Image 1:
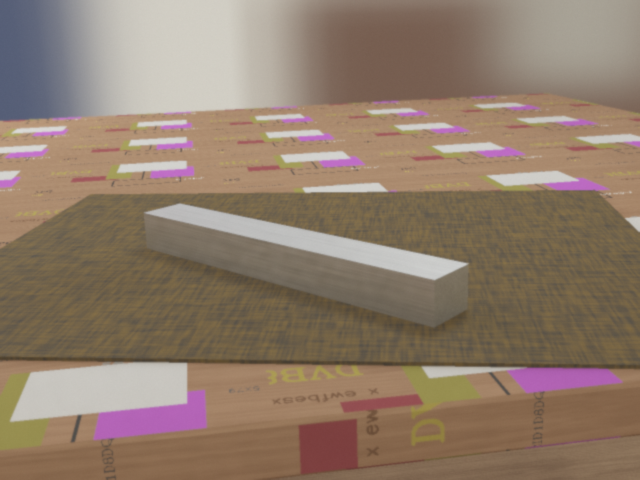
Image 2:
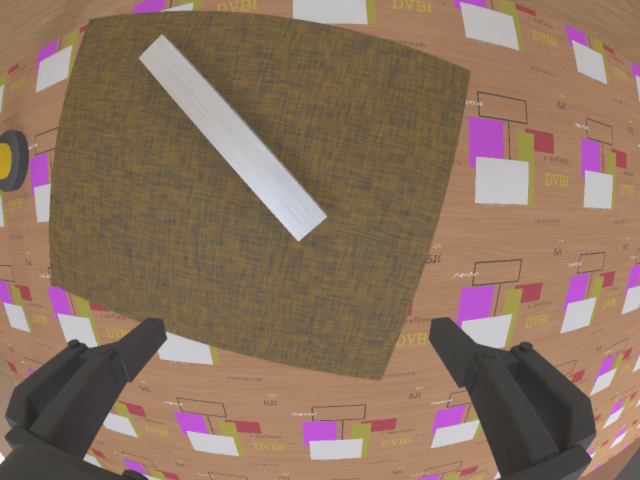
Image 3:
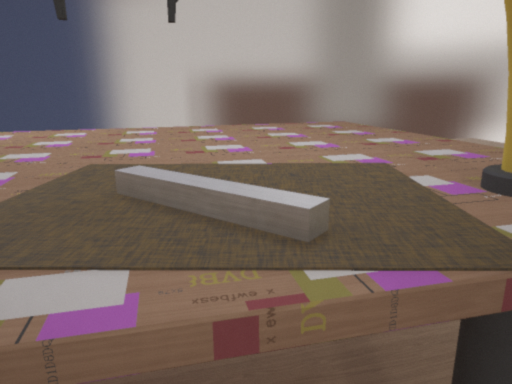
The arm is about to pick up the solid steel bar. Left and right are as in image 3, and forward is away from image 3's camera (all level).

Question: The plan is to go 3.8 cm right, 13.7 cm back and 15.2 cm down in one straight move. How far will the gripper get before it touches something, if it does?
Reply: All the way
